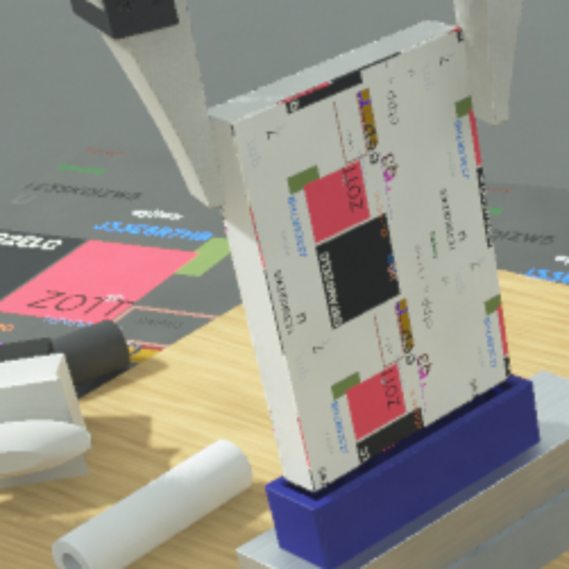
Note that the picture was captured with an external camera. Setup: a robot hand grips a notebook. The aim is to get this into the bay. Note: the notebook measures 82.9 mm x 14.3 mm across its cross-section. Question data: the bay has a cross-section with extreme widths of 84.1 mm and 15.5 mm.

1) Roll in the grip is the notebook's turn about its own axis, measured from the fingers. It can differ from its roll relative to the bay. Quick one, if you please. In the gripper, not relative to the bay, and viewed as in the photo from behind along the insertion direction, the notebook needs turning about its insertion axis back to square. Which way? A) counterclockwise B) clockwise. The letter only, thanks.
B

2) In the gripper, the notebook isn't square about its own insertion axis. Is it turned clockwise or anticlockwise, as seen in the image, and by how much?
anticlockwise, 15.1°
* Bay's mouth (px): [403, 431]
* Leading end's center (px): [402, 425]
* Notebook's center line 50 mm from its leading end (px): [374, 276]
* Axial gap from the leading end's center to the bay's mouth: 2.2 mm
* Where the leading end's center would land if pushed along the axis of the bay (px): [403, 431]
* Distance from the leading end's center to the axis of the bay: 0.0 mm
